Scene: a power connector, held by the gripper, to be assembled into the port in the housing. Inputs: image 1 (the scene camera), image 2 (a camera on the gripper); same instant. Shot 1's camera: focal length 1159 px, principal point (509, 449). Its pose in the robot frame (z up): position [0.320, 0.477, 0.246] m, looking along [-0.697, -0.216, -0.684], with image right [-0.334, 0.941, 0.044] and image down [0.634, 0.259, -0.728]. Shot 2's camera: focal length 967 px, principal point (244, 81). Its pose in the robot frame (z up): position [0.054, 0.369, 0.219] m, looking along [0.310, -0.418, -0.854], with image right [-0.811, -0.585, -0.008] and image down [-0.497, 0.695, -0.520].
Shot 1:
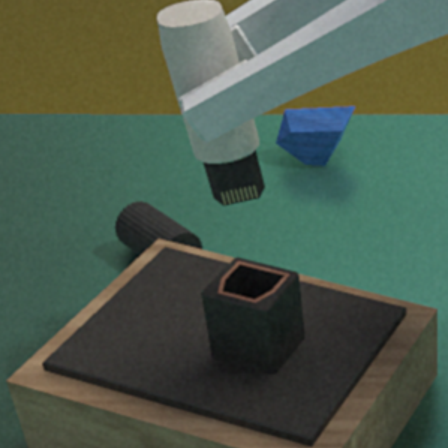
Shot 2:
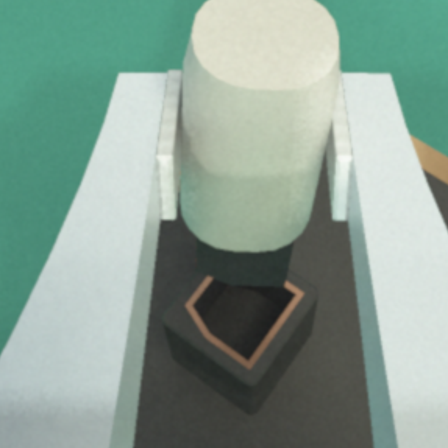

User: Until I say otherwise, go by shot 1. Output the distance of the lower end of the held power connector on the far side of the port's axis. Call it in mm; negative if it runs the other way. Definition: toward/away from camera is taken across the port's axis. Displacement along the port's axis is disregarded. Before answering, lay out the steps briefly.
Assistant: Shot 1: tip at (239, 191), port at (250, 282)
Shot 2: tip at (240, 244), port at (240, 304)
Let g be the gap along the axis, d the offset away from shot 1's camera, and s the offset to the right in shot 1
s ≈ 0.2 mm
In shot 1 it looks 24.0 mm out along the axis: 0.82 g + 0.57 d = 24.0
In shot 2 it looks 0.2 mm across the axis (right is positive): 1.0 d - 0.08 s = 0.2
Solving: g = 29.1 mm, d = 0.2 mm
Final answer: 0.2
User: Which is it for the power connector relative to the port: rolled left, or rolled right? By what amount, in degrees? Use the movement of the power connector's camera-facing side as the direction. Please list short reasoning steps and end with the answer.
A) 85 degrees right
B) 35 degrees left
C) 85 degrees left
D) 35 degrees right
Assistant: Across its tip, its midline runs from (213, 197) to (265, 185)
Matched to the port, that would run from (216, 189) to (262, 193)
So it's rolled about 35° right
Final answer: D
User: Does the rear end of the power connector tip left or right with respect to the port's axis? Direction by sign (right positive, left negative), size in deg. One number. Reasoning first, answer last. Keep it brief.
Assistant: Tip at (239, 191)
30 mm back along its center line: (208, 82)
If it were straight, that would be at (225, 84)
The difference has a component of 16.0 px left
At about 4.14 px/mm, that's 16.0 / 4.14 = 3.9 mm
Its rear end leans asin(3.9 / 30) = 7° that way, so its tip points right
Final answer: -7
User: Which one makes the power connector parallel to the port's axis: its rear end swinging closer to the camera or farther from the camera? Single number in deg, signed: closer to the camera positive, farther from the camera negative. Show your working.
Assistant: If it were straight, the power connector would be seen about 60° from end-on
It's seen about 64° from end-on
Its rear end leans 64 - 60 = 4° farther from the camera, so its tip points closer to the camera
Final answer: 4
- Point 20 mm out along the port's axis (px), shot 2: (239, 264)
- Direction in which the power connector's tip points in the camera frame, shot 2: [-0.06, 0.62, 0.78]
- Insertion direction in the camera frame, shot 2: [0.01, 0.52, 0.85]
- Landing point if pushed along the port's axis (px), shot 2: (241, 306)
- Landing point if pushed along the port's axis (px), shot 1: (251, 282)
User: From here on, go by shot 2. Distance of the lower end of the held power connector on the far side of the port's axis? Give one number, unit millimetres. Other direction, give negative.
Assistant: -0.2
